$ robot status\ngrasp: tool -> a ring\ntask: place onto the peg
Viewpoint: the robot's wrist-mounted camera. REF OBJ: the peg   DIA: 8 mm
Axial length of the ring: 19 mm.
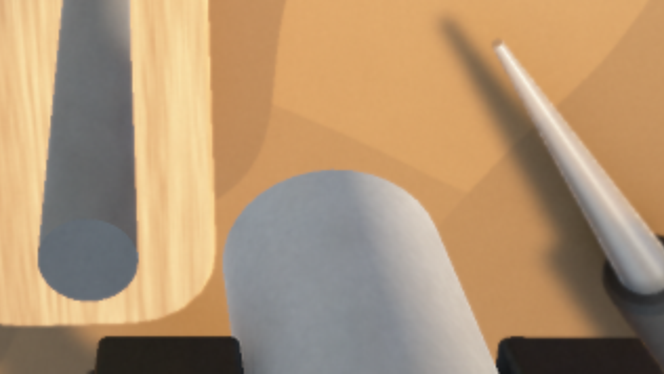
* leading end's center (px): (330, 260)
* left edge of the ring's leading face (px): (222, 269)
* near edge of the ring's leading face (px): (323, 167)
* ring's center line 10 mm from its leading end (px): (360, 368)
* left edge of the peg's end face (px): (37, 265)
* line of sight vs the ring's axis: 42°
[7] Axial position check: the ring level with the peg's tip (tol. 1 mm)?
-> yes
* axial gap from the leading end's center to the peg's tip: 0.4 mm
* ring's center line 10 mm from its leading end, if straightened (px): (361, 371)
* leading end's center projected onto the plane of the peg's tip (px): (329, 256)
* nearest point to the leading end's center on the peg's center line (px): (87, 264)
